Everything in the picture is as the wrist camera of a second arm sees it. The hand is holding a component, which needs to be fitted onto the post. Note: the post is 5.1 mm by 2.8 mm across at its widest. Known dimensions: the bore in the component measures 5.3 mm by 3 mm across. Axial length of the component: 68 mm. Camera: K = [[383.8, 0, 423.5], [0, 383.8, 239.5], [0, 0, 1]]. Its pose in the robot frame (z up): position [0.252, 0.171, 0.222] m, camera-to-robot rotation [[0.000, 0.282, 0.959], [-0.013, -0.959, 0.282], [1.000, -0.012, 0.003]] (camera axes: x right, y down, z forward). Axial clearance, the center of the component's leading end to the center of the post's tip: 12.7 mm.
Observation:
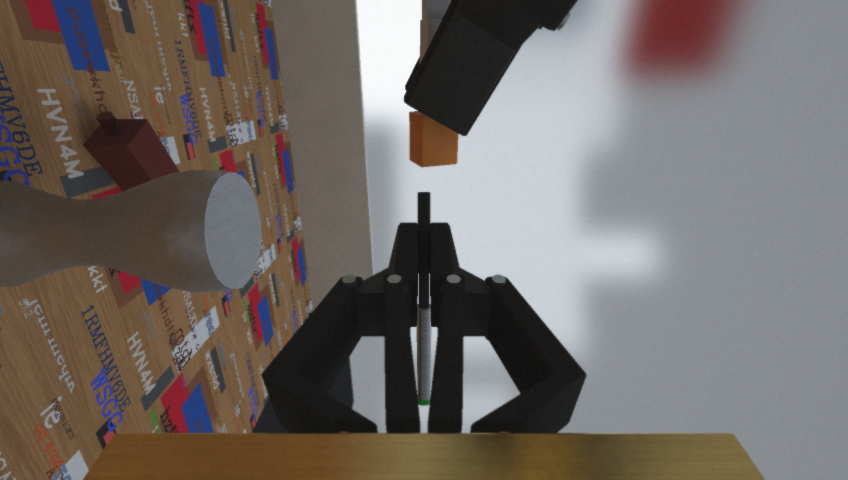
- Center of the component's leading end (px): (432,162)
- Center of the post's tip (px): (423,193)
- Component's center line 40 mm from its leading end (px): (435,40)
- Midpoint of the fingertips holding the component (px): (433,110)
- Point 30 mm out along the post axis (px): (423,114)
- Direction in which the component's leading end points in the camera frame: [-0.01, 0.91, 0.42]
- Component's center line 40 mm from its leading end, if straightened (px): (434,40)
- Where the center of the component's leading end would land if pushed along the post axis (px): (432,193)

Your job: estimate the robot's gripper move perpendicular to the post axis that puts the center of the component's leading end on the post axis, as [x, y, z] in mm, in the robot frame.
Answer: [0.1, 0.1, -3.3]

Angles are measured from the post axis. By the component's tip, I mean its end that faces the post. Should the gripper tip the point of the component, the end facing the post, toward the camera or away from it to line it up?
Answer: Away from it

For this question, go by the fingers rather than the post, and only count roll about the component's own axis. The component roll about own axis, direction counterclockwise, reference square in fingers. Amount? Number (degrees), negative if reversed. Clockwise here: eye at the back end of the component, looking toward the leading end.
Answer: 22

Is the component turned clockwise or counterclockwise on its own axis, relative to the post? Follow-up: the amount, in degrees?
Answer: Counterclockwise, 23 deg

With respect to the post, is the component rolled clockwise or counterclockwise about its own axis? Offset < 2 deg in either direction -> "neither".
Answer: Counterclockwise
